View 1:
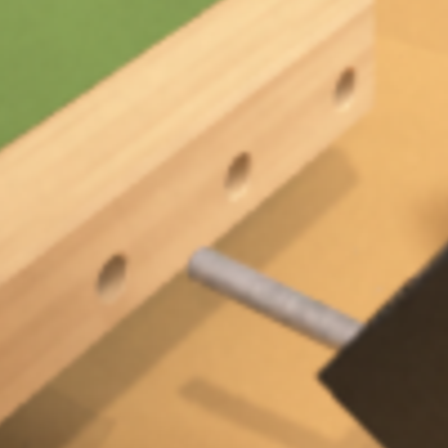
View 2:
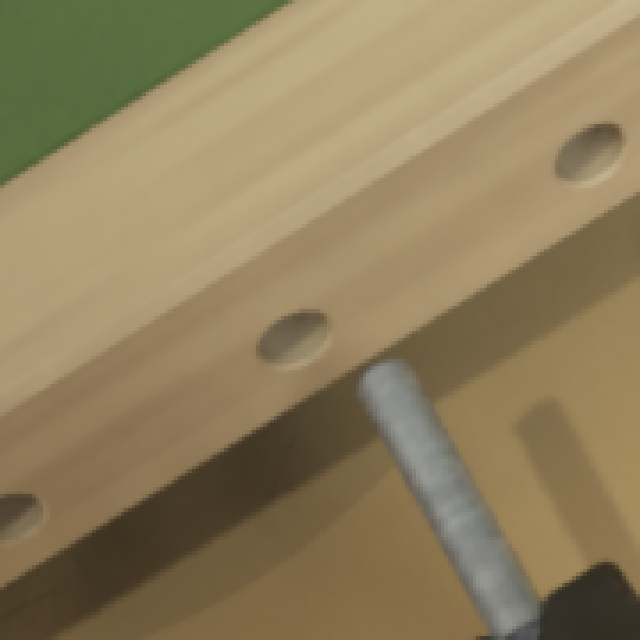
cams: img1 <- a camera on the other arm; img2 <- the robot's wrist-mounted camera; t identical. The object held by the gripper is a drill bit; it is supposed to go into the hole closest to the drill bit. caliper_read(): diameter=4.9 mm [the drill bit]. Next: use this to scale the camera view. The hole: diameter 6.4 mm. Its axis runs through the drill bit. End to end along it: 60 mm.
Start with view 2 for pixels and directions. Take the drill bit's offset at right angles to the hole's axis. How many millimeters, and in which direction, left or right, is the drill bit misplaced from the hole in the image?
5 mm, right
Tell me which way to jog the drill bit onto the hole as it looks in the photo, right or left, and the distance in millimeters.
Left, 5 millimeters
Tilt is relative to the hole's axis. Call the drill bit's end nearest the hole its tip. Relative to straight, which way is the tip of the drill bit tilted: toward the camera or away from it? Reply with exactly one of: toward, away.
toward
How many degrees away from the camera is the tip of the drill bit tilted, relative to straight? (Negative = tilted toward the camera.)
-5.8°
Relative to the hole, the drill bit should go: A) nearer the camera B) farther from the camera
B
